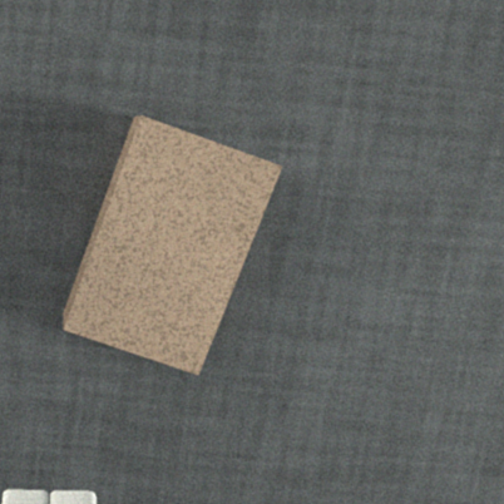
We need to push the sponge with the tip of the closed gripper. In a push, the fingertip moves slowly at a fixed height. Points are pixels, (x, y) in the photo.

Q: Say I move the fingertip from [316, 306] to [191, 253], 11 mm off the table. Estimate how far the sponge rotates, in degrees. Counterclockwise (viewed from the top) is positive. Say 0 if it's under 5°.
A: 0
